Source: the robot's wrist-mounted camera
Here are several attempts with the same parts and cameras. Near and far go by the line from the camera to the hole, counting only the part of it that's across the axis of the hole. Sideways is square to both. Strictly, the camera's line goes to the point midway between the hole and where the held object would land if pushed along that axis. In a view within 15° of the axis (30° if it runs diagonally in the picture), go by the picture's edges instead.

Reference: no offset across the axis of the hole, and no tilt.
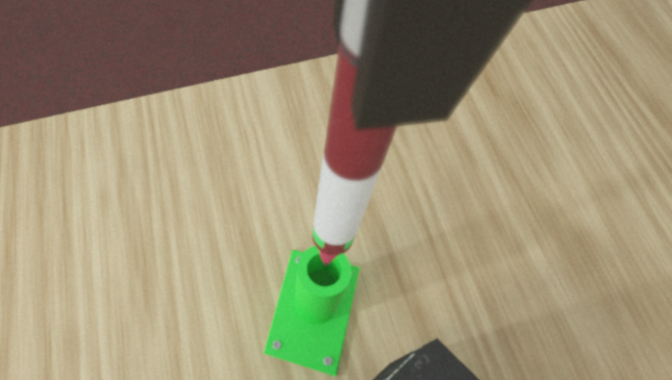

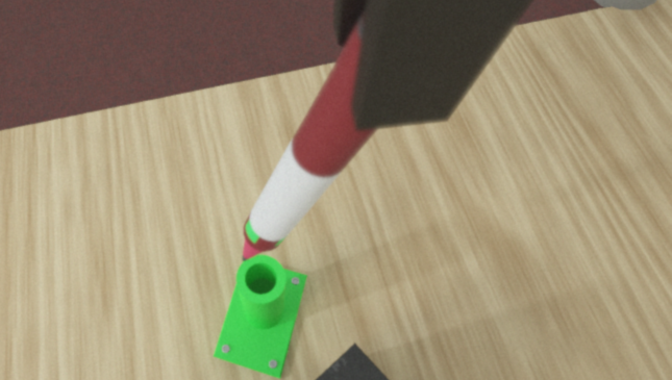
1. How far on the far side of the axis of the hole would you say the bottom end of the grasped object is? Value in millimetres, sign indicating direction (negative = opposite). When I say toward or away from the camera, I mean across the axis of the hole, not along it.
1
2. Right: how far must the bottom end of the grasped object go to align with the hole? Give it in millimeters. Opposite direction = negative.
6

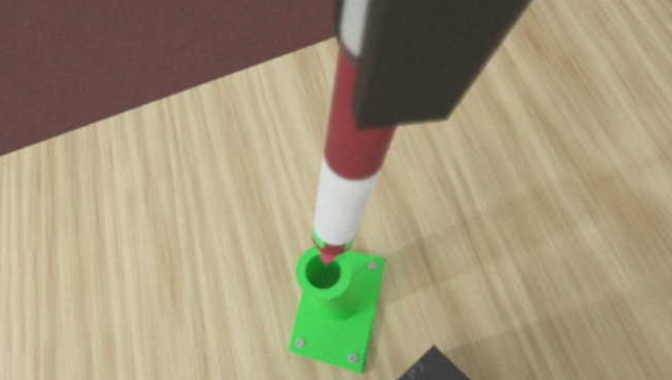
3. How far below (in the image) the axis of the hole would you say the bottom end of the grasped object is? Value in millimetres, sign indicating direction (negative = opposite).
-3
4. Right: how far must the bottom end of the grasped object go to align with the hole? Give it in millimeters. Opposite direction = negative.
-1

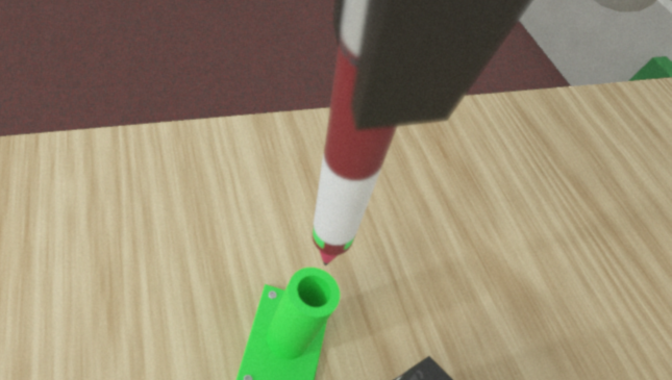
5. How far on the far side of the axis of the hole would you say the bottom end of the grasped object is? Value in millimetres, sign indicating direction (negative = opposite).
5

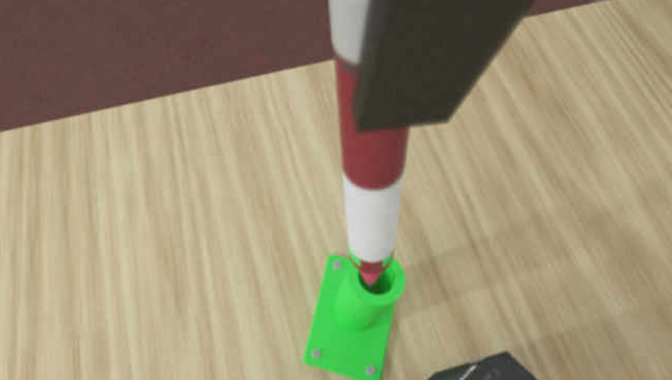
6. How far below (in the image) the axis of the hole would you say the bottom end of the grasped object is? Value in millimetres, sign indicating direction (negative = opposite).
4
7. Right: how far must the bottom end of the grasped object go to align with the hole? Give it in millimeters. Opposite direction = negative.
3

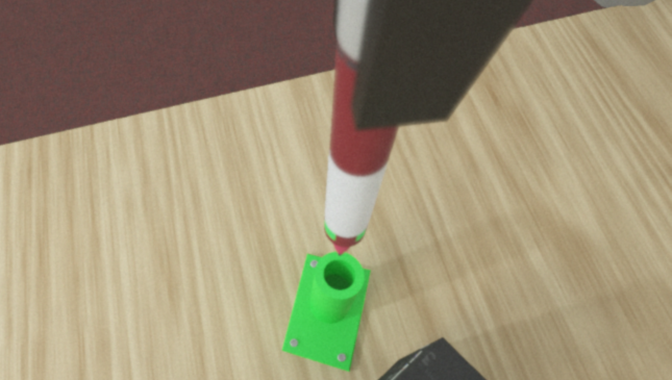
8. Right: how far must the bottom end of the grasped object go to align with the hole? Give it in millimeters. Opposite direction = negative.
2

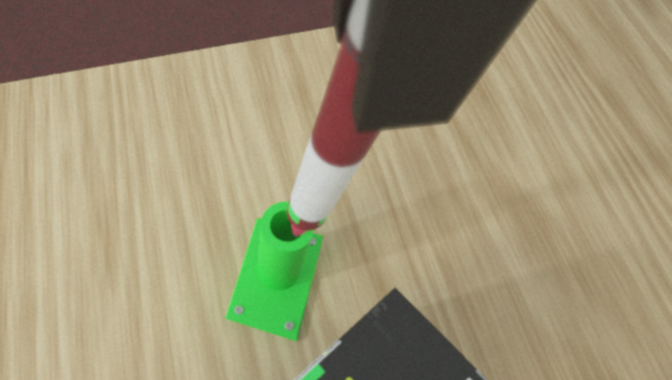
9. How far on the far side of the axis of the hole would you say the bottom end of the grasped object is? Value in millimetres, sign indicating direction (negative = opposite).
-3
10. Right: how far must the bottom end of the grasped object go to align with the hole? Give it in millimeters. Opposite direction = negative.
-4

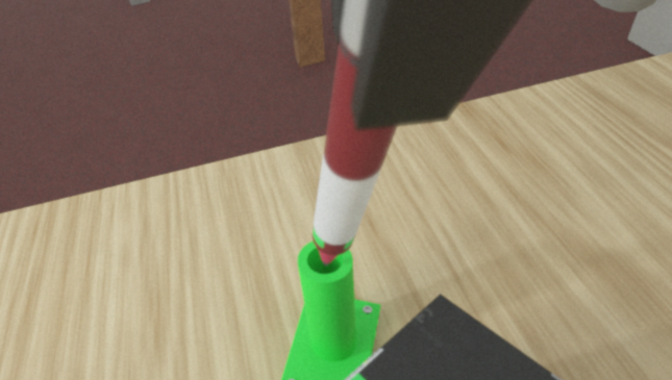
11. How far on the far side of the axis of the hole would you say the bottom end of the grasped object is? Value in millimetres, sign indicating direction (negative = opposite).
-2
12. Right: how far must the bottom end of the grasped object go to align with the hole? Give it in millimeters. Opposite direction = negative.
0
